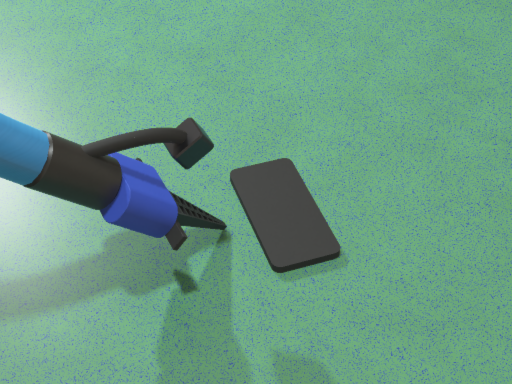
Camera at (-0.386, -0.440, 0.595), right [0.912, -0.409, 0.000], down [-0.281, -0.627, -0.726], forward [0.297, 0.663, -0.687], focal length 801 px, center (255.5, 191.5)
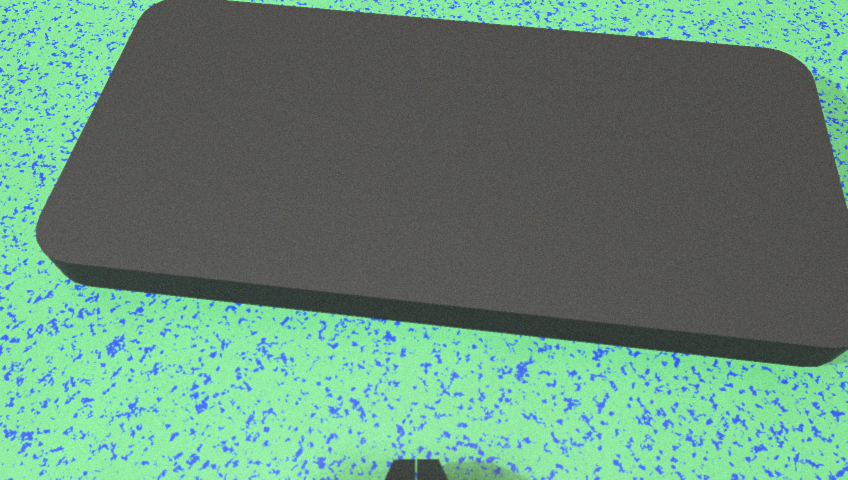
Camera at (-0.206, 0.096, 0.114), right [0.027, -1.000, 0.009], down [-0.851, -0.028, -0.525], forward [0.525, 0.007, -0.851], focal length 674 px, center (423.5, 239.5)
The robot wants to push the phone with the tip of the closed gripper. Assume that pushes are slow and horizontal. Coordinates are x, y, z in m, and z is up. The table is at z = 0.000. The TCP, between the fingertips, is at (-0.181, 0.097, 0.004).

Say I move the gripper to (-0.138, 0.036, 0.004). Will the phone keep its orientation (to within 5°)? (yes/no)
no
